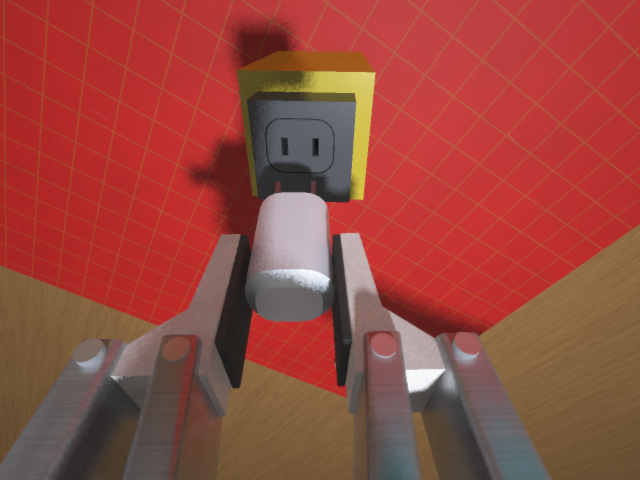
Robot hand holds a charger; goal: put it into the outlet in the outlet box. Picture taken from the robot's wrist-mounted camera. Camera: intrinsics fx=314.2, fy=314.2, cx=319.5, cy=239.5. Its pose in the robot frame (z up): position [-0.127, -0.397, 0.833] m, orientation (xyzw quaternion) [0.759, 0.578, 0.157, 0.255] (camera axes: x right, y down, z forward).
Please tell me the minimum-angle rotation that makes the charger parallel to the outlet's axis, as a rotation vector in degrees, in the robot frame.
[3, -8, 0]
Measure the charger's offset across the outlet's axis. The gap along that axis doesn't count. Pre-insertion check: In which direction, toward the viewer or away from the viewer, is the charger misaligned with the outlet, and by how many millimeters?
Away from the viewer, 8.4 mm
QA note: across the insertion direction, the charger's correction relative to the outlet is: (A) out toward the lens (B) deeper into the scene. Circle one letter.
A
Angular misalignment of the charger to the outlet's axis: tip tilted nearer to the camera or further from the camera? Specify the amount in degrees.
Nearer, 5°
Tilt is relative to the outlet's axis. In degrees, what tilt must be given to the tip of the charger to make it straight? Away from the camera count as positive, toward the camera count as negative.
+5°
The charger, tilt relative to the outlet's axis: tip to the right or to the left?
Left
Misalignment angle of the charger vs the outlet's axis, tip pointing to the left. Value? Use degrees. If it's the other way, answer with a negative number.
7
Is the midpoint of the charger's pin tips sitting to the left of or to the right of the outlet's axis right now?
Right
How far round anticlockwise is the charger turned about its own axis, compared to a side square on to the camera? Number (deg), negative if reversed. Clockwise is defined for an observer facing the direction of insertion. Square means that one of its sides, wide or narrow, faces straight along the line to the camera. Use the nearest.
5
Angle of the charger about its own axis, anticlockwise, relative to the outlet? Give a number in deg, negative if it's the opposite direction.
0
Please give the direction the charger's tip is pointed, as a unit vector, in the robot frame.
[-0.14, -0.05, -0.99]
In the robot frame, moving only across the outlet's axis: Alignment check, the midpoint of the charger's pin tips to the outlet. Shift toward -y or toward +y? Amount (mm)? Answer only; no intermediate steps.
+y, 2.1 mm
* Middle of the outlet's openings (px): [299, 147]
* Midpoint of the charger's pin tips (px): [296, 188]
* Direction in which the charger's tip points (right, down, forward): [-0.03, -0.66, 0.75]
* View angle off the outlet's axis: 19°
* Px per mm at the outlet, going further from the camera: 2.4
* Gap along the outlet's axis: 19.8 mm
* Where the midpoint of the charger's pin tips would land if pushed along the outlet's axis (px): [301, 168]
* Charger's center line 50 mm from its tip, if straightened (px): [271, 277]
